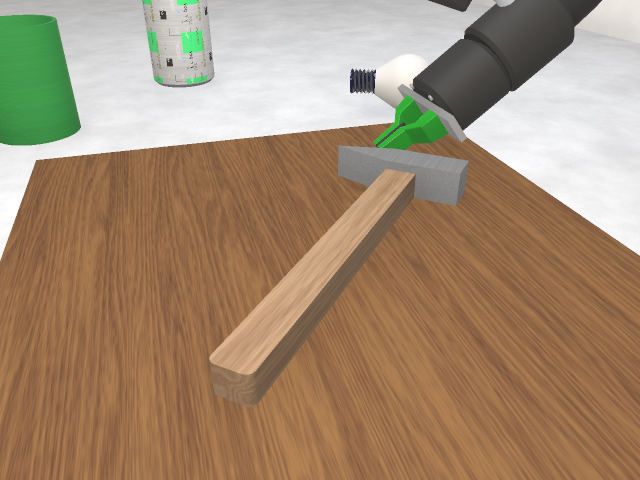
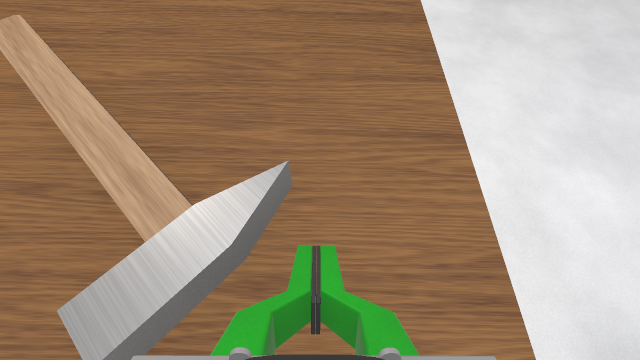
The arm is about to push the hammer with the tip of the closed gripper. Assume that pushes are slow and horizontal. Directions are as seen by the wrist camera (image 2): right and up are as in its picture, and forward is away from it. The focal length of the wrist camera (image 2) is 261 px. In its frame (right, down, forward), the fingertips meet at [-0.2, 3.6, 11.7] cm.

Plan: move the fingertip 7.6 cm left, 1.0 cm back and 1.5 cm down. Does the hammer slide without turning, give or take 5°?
No.

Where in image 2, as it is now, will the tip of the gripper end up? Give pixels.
[130, 303]

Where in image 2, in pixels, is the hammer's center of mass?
[171, 233]

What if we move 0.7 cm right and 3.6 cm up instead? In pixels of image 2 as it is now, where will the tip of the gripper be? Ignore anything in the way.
[331, 180]
